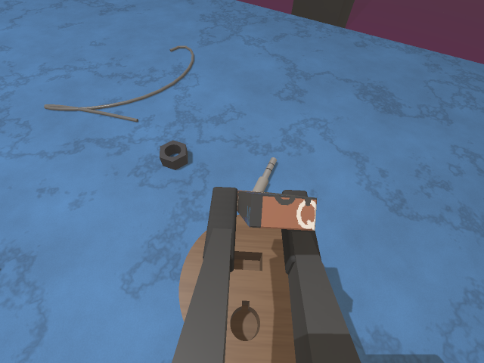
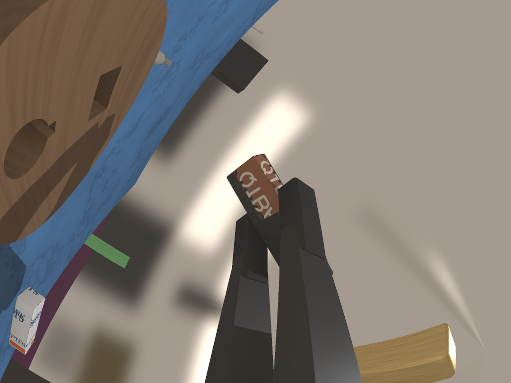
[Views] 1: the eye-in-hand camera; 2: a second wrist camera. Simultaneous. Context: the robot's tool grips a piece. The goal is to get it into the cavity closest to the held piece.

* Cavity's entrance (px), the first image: [247, 260]
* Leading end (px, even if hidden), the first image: [251, 199]
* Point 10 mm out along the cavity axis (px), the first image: [248, 256]
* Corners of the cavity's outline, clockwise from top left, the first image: [232, 250], [262, 252], [262, 270], [231, 269]
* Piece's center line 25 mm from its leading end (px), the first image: [259, 202]
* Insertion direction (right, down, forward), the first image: [-0.03, 0.57, 0.82]
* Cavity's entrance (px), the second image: [103, 93]
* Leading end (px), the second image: [244, 164]
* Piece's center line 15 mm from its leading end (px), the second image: [262, 195]
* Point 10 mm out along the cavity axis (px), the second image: [122, 107]
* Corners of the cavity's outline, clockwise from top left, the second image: [100, 75], [122, 65], [106, 108], [87, 122]
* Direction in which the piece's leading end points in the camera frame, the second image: [-0.51, -0.86, 0.06]
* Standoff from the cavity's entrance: 63.4 mm
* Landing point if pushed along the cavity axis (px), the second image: [124, 80]
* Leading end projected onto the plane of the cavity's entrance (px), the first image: [245, 243]

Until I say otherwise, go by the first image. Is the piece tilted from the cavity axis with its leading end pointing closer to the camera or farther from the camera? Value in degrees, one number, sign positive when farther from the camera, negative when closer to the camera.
33

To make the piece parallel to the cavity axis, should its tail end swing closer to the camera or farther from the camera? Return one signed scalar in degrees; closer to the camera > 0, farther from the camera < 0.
-33

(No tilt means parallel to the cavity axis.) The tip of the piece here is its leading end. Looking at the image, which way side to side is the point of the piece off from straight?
Left

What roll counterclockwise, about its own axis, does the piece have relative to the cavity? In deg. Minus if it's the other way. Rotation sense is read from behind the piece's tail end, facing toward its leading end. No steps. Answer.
1

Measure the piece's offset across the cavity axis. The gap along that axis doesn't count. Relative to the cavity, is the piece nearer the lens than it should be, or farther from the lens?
Farther

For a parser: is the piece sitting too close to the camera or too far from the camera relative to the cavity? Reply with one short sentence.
It is too far from the camera.

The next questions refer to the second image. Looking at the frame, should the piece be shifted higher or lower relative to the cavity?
Lower

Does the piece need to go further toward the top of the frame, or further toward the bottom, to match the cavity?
Further toward the bottom
